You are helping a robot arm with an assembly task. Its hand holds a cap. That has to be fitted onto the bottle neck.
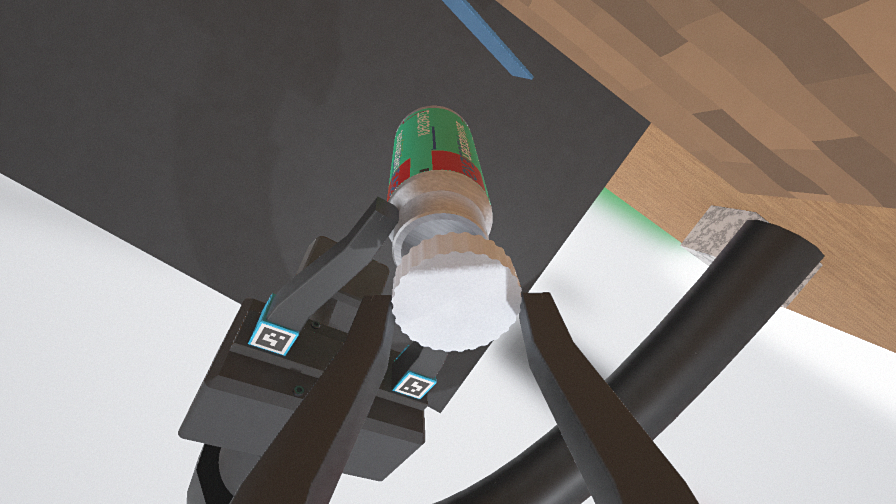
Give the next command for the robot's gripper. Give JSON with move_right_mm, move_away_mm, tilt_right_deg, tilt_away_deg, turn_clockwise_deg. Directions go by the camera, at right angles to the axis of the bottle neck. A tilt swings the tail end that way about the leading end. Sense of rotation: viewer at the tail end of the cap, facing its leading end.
{"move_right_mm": -4.0, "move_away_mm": -1.9, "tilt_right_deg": -1, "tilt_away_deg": 5, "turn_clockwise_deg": 0}
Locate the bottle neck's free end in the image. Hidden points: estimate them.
(441, 253)
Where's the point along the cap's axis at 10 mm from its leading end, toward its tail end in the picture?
(457, 302)
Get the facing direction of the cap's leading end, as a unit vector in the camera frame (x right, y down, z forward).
[-0.06, -0.55, 0.84]
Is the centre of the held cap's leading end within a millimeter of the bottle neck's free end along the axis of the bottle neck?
No
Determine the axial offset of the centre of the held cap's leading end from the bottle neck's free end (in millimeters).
16 mm
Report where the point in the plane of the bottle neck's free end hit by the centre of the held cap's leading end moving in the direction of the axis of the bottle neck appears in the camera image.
(451, 256)
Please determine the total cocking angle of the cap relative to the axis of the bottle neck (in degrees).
4.8°
